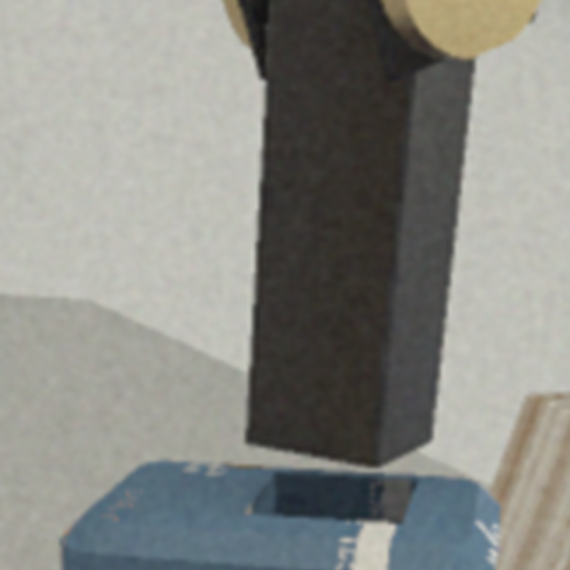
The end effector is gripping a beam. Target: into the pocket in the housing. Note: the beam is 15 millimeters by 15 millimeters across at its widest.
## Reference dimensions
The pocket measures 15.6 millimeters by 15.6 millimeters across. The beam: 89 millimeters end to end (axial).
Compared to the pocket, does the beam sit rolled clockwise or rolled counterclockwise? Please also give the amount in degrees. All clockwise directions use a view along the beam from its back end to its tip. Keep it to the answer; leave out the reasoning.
Clockwise, 17 degrees
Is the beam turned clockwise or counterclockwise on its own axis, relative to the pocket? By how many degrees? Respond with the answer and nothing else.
Clockwise, 17 degrees
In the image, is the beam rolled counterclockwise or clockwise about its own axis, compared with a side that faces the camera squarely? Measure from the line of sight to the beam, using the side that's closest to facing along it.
Clockwise
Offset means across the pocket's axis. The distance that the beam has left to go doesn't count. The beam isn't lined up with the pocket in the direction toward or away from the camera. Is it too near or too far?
Too far
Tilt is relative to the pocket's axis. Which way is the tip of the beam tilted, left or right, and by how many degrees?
Left, 3 degrees
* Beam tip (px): (340, 441)
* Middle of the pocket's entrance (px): (334, 496)
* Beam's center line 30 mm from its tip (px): (367, 129)
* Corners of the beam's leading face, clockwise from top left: (240, 443), (308, 417), (435, 440), (377, 470)
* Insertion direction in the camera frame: [0.01, 0.93, 0.36]
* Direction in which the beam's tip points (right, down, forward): [-0.05, 0.93, 0.36]
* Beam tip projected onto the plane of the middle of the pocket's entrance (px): (338, 490)
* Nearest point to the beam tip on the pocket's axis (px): (335, 447)
